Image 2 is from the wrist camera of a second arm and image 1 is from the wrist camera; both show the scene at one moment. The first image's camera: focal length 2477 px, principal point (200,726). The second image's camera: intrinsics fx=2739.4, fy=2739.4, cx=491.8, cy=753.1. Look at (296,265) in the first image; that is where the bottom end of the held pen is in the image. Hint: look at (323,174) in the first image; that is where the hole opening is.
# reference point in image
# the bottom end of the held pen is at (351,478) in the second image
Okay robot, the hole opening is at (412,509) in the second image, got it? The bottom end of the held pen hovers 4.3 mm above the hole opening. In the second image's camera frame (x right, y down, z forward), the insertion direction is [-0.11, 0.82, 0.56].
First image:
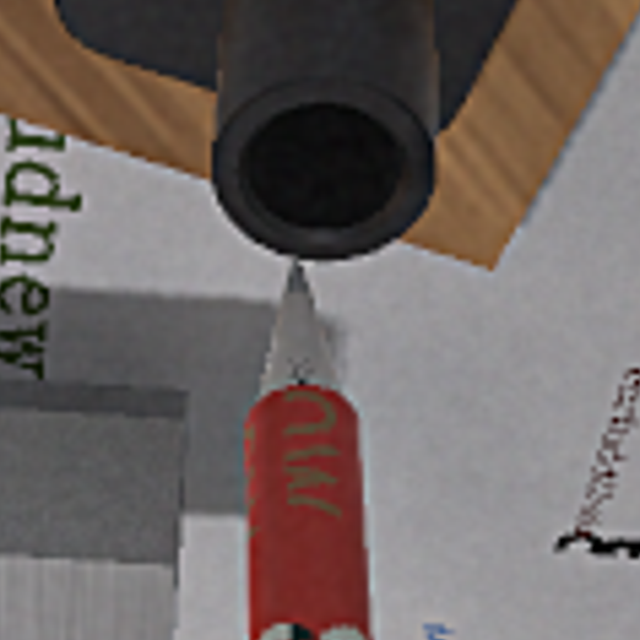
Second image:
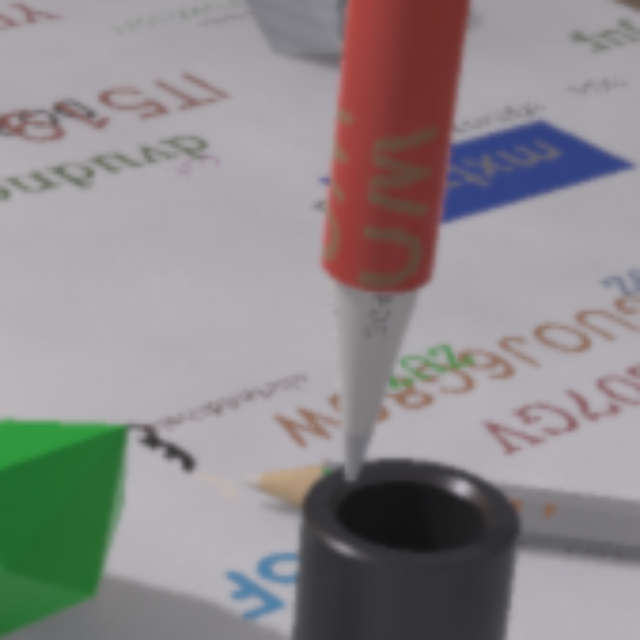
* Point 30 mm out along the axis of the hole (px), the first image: (316,418)
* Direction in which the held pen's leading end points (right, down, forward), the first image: [0.00, -0.77, 0.64]
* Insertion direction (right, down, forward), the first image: [0.05, -0.75, 0.65]
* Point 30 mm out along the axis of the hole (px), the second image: (445,180)
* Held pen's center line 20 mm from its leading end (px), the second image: (377,263)
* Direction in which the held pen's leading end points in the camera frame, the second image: [-0.13, 0.79, 0.59]
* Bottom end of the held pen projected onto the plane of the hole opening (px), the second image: (347,523)
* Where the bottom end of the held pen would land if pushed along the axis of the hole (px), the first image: (297,233)
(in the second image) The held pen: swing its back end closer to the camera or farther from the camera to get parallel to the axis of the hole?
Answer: Farther
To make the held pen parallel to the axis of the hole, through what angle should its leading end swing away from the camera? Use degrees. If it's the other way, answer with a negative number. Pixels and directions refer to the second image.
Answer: -2.4
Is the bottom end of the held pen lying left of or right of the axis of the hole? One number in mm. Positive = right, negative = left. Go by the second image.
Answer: -5.3
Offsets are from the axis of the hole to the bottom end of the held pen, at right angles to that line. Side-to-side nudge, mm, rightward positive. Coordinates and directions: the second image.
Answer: 5.3 mm
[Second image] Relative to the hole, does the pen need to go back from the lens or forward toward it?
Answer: Back from the lens, 3.5 mm.
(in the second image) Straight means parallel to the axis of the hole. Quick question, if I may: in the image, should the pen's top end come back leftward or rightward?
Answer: It should come back 1.7° leftward.
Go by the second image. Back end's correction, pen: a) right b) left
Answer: b
